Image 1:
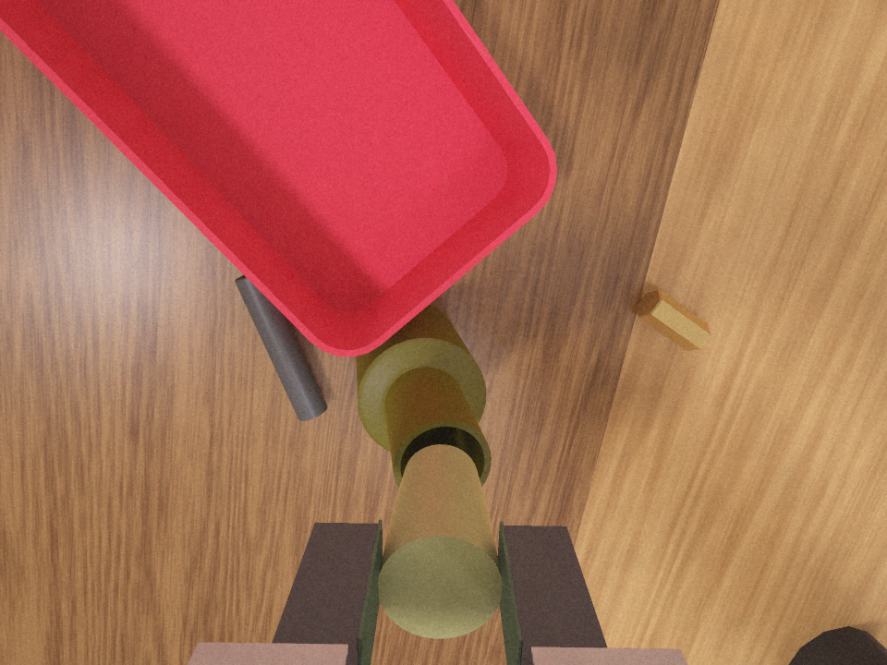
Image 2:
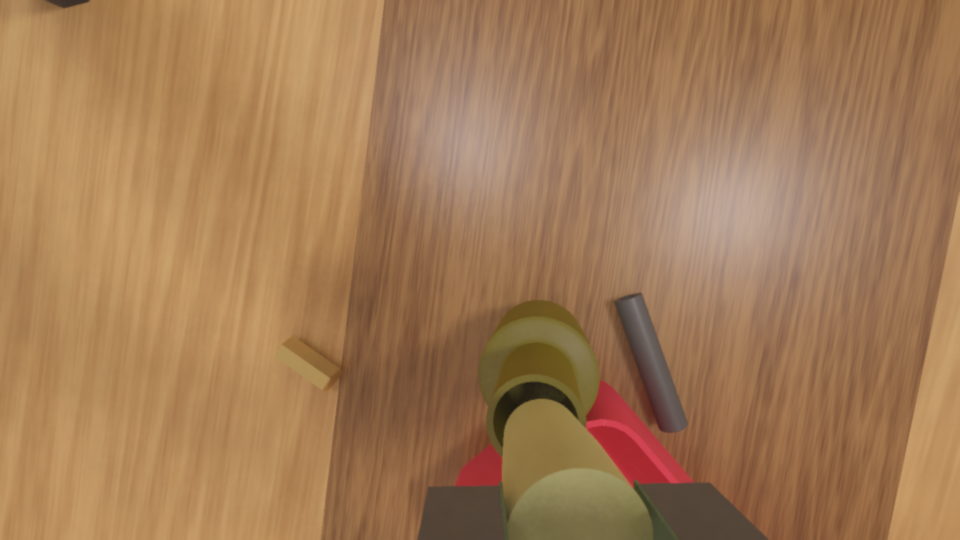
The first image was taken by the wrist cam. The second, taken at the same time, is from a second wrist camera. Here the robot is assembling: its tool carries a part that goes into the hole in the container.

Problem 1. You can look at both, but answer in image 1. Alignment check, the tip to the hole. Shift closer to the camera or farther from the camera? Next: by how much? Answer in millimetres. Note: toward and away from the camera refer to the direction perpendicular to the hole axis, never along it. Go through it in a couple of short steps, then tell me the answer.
Image 1: tip at (440, 477), hole at (442, 465)
Image 2: tip at (541, 436), hole at (535, 423)
Let g be the gap along the axis, d the offset away from image 1's camera, and s the offset to the right in image 1
s ≈ -1.5 mm
In image 1 it looks 2.9 mm out along the axis: 0.53 g + 0.85 d + 0.01 s = 2.9
In image 2 it looks 3.0 mm out along the axis: 0.38 g - 0.88 d + 0.29 s = 3.0
Solving: g = 6.9 mm, d = -0.9 mm
Answer: Farther, 0.9 mm
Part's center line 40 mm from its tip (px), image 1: (439, 585)
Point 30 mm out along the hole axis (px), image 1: (463, 531)
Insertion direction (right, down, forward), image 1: [-0.16, -0.29, 0.94]
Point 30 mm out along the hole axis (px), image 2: (533, 481)
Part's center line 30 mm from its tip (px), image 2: (565, 502)
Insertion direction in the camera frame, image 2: [0.15, -0.04, 0.99]
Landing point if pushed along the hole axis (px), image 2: (541, 425)
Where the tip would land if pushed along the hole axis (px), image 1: (437, 464)

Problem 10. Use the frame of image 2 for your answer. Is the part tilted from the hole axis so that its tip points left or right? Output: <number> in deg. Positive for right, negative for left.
-9

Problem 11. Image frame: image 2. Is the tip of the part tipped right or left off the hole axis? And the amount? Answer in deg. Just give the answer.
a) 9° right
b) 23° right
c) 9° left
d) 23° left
c
